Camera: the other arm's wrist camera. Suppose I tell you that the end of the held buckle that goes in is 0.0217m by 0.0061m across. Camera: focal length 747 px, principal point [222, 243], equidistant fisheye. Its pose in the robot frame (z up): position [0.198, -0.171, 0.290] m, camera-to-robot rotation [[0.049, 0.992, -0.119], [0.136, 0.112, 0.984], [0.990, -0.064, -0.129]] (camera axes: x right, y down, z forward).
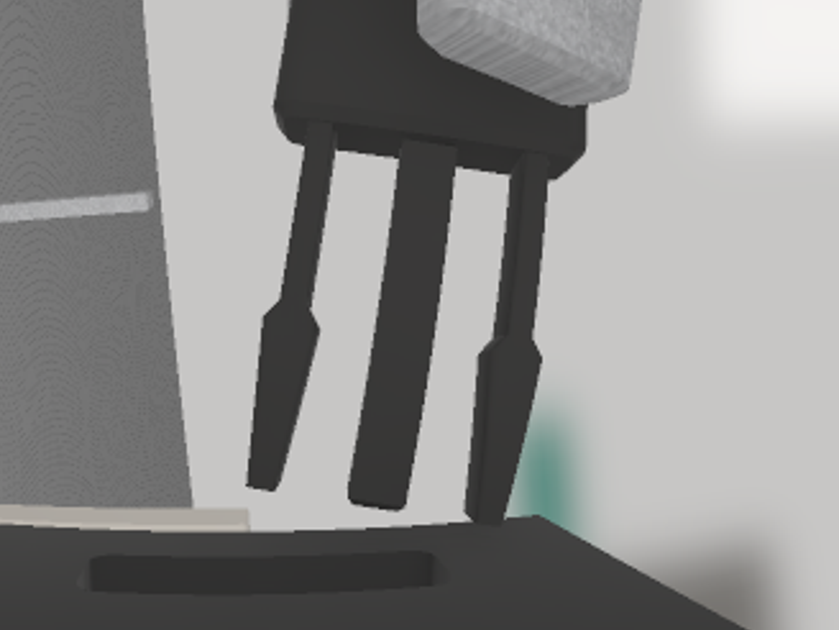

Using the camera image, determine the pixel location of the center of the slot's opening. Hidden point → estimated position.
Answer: [265, 574]

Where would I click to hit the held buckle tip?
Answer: [373, 503]

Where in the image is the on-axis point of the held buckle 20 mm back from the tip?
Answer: [414, 251]

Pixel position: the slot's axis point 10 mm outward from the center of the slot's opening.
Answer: [266, 420]

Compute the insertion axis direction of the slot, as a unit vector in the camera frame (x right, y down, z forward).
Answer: [0.00, 0.99, -0.11]

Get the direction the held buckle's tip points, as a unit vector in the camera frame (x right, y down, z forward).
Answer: [-0.18, 0.97, -0.17]

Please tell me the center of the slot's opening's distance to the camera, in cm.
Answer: 4.9 cm

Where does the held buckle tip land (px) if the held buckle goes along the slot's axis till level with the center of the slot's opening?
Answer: [373, 527]

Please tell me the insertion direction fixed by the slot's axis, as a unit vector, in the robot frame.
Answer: [1.00, 0.00, -0.05]

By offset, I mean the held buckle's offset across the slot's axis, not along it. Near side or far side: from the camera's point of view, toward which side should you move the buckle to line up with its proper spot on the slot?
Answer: Near side

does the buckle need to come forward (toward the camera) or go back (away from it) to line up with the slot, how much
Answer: forward, 11.6 mm

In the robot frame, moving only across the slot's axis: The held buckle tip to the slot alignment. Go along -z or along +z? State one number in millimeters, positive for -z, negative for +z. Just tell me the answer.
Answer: 7.4

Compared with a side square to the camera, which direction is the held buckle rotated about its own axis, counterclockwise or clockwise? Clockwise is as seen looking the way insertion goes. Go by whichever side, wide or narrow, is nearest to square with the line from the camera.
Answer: counterclockwise

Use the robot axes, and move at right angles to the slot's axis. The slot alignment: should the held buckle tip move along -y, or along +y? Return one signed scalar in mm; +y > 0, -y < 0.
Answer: -11.6

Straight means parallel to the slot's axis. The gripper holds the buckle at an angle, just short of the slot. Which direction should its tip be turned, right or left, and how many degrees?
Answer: Right, 10 degrees

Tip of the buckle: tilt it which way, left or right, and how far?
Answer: 10° to the right

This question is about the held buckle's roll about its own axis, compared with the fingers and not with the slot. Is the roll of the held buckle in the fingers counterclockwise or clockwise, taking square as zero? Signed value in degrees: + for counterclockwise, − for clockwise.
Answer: -27

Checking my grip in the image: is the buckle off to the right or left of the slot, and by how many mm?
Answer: Right, 7.4 mm

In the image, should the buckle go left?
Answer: Yes

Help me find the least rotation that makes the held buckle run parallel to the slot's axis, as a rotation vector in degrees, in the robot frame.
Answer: [0, -10, 5]

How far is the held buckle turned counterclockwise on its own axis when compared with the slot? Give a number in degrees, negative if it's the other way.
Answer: -10

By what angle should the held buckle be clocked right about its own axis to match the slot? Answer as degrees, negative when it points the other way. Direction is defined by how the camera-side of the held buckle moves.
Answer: 10

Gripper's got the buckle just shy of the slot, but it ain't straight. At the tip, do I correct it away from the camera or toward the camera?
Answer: Away

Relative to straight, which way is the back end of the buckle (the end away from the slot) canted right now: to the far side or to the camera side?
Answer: Far side
